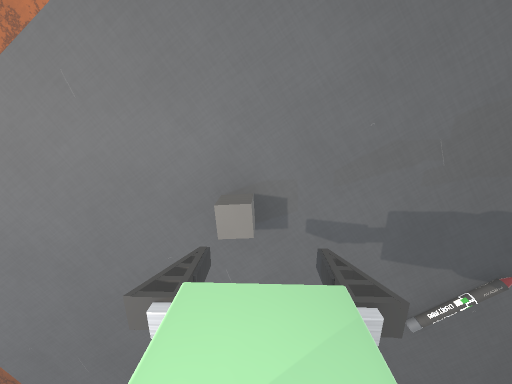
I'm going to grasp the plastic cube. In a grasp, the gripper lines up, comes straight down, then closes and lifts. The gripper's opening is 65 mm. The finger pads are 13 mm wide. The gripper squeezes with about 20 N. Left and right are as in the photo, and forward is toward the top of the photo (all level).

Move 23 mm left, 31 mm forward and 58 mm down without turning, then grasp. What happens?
The fingers miss it, and close on air.

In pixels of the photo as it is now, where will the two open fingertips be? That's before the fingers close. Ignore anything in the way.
(197, 185) and (274, 185)

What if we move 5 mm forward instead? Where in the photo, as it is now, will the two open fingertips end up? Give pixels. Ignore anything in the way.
(210, 248) and (317, 250)

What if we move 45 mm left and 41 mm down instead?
(167, 227) and (247, 228)
